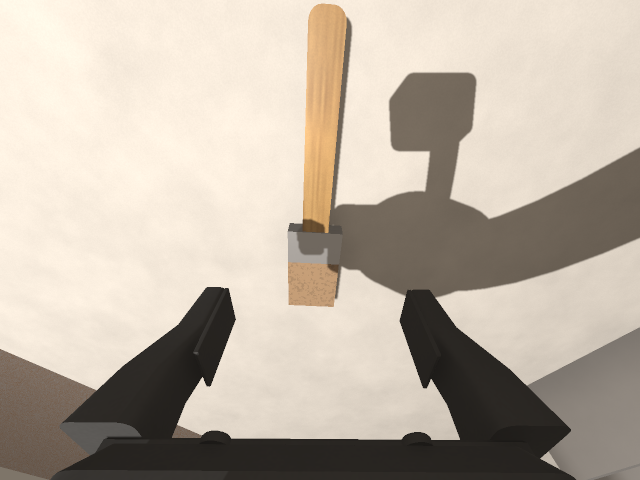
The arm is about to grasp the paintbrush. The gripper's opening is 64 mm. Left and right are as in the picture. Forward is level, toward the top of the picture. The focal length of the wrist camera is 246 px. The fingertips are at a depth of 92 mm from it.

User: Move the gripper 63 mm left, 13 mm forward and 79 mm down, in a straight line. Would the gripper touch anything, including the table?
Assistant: No
